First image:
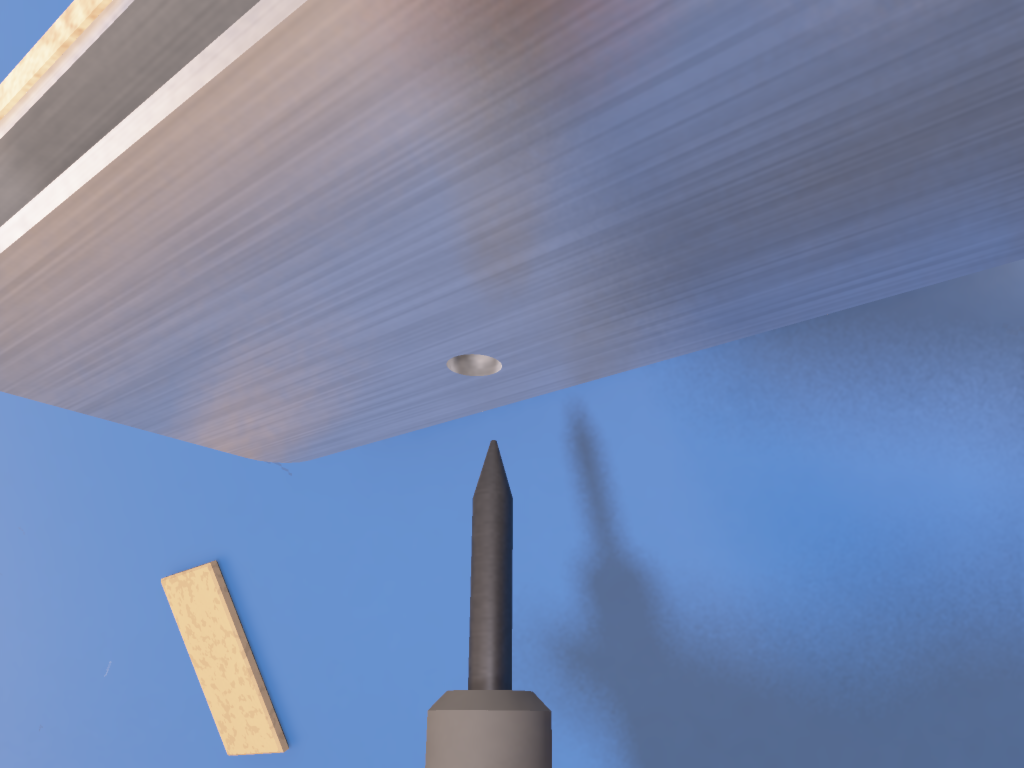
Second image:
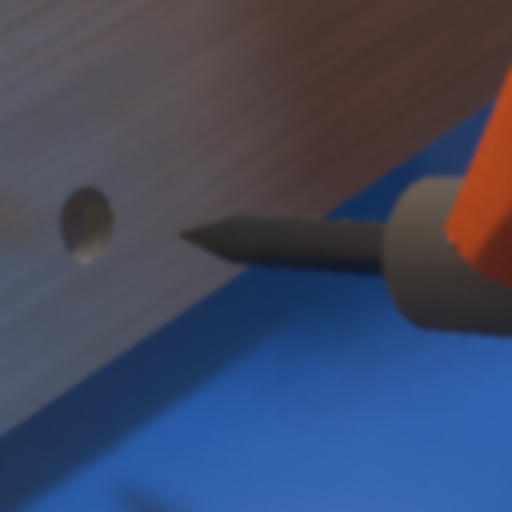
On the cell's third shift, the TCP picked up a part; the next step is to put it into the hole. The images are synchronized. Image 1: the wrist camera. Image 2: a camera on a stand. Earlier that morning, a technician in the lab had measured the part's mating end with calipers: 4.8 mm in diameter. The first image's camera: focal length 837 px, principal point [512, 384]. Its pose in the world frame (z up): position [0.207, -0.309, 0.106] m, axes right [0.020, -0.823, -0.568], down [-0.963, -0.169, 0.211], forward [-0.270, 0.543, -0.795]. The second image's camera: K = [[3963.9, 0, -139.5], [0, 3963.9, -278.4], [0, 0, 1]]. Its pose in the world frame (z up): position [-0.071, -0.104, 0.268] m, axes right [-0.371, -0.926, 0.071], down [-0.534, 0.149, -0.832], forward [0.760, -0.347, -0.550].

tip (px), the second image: [181, 235]
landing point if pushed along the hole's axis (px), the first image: [495, 365]
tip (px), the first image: [493, 440]
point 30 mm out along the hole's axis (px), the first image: [464, 609]
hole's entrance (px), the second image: [86, 223]
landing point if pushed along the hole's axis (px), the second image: [107, 229]
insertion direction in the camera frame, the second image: [-0.65, 0.05, 0.76]
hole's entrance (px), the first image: [474, 365]
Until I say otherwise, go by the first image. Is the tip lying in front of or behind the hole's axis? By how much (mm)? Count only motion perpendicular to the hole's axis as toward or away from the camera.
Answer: 0 mm
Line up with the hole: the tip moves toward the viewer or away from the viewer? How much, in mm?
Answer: 0 mm
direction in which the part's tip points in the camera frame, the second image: [-0.66, 0.04, 0.75]
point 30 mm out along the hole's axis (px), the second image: [320, 239]
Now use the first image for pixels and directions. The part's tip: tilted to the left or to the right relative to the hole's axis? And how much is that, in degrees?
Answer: left, 1 degree
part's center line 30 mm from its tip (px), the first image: [489, 704]
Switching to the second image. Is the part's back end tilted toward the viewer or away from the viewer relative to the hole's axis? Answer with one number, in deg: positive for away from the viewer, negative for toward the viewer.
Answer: 1
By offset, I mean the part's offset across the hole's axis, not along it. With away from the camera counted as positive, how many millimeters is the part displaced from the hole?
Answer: 3 mm
